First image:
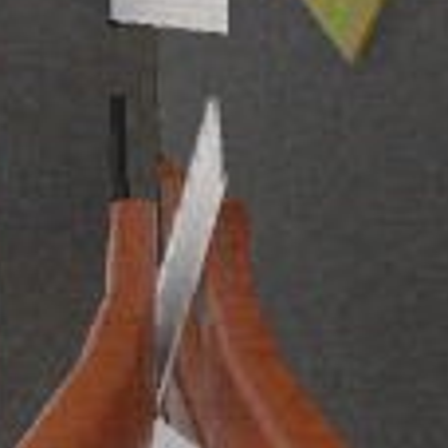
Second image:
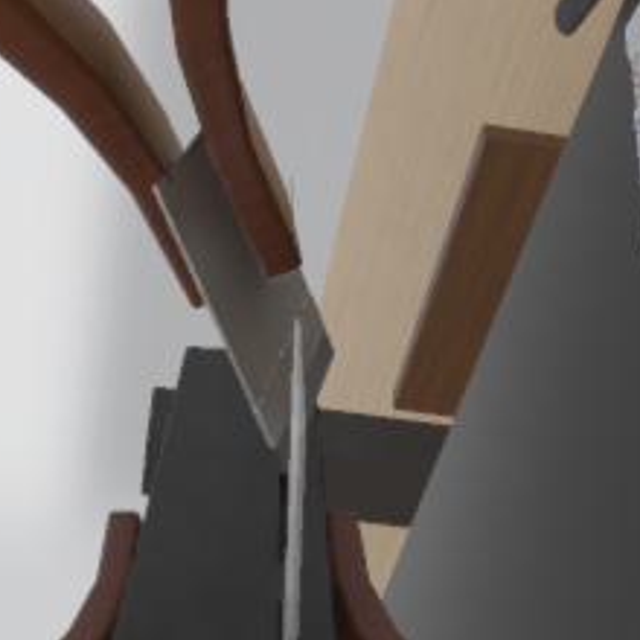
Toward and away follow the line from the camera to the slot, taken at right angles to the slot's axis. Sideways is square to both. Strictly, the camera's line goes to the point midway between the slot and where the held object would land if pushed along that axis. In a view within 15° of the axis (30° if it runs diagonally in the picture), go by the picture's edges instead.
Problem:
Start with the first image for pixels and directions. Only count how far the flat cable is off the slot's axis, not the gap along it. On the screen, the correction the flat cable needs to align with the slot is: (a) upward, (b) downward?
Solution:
(b) downward
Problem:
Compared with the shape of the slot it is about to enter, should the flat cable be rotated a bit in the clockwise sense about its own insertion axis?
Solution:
No
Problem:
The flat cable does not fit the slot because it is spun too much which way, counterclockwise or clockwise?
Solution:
clockwise
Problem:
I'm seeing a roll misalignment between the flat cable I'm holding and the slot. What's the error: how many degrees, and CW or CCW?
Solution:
16° CW
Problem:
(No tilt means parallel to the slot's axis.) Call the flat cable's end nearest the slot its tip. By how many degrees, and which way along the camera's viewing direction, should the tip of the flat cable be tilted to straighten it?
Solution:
17° toward the camera
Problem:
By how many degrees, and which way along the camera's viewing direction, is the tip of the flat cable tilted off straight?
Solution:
17° away from the camera
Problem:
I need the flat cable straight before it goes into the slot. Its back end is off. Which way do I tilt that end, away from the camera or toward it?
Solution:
Away from the camera.
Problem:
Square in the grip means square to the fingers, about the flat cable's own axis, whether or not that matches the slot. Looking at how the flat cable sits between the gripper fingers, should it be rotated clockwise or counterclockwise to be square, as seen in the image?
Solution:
Counterclockwise
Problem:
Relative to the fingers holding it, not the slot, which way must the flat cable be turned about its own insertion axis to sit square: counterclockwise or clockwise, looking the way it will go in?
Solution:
Counterclockwise
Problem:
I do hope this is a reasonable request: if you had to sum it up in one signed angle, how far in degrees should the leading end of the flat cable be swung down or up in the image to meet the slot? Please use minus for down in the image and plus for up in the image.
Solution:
-16°
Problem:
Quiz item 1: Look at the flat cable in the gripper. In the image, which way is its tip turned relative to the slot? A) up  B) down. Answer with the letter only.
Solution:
A
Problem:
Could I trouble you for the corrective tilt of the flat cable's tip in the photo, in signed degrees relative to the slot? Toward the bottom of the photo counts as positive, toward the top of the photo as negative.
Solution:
+16°
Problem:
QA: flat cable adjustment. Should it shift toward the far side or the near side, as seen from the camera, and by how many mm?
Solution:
Near side, 1.1 mm
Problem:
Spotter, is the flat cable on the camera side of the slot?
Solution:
No
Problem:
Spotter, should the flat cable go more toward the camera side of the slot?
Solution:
Yes
